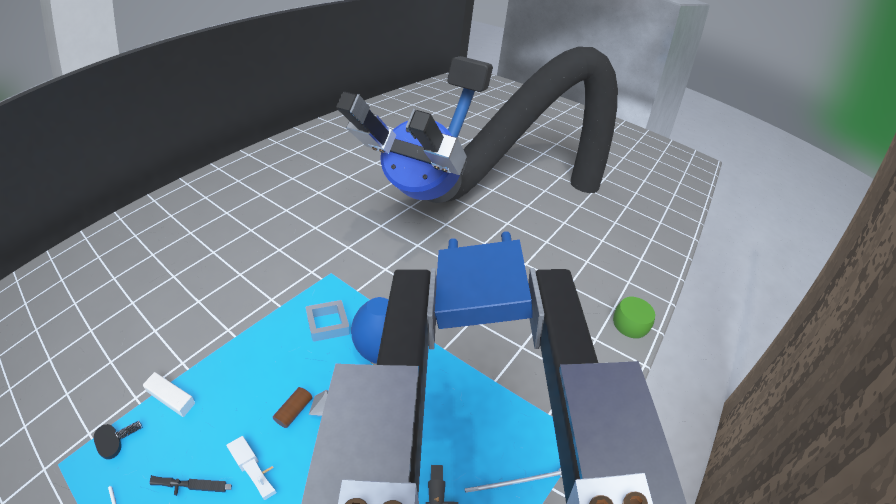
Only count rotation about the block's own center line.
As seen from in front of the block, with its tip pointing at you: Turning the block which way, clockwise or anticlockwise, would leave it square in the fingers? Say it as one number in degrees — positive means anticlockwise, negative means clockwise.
9
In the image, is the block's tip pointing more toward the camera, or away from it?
away
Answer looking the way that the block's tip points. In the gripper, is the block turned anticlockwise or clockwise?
anticlockwise
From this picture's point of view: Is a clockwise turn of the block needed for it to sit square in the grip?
yes
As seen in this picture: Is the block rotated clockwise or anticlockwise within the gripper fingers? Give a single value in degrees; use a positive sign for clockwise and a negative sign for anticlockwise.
-9
